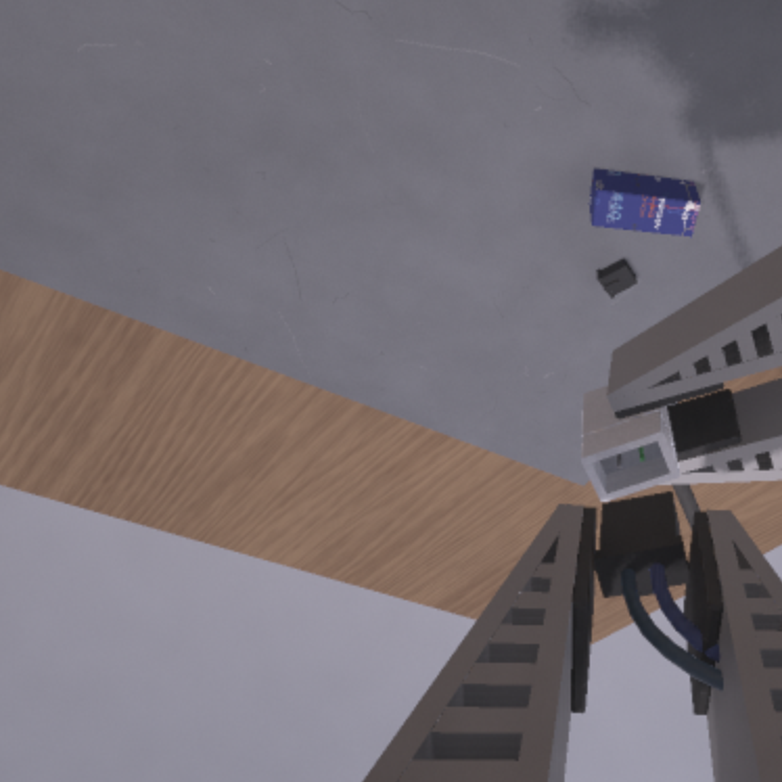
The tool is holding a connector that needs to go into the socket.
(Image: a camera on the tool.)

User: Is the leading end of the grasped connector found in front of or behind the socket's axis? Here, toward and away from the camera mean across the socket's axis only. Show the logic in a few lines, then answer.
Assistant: Leading end at (641, 513), socket at (631, 468)
Gap along the axis ≈ 8.0 mm
Pushed straight in, it lands at (638, 484)
Its miss has a component of 17.0 px away from the viewer
Scale that way ≈ 4.79 px/mm
Offset = 17.0 / 4.79 = 3.5 mm
Final answer: behind
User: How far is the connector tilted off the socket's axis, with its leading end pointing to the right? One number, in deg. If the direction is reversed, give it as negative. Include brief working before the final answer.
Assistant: Leading end at (641, 513)
10 mm back along its center line: (642, 551)
If it were straight, that would be at (645, 554)
The difference has a component of 3.1 px to the left
At about 6.74 px/mm, that's 3.1 / 6.74 = 0.5 mm
Its tail end leans asin(0.5 / 10) = 3° that way, so its leading end points to the right
Final answer: +3
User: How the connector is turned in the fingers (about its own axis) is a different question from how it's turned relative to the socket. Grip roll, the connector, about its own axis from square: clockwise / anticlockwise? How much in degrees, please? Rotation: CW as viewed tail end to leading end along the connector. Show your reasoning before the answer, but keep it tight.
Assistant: Across its leading end, its midline runs from (606, 519) to (675, 507)
Square in the fingers, that would run from (606, 511) to (676, 514)
So it's rolled about 15° anticlockwise
Final answer: anticlockwise, 15 degrees
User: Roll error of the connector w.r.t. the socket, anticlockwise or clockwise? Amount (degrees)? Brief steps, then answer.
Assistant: Across its leading end, its midline runs from (606, 519) to (675, 507)
Matched to the socket, that would run from (608, 523) to (674, 502)
So it's rolled about 8° clockwise
Final answer: clockwise, 8 degrees
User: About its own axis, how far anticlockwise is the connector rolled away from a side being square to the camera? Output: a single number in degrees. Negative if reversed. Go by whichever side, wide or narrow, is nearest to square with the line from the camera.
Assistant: +11
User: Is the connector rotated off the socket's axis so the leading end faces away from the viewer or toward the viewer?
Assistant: away
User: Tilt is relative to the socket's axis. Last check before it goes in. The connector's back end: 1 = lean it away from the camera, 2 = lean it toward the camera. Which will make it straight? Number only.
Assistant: 1
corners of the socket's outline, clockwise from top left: (591, 462), (657, 440), (670, 473), (606, 494)
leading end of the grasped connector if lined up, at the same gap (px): (633, 496)
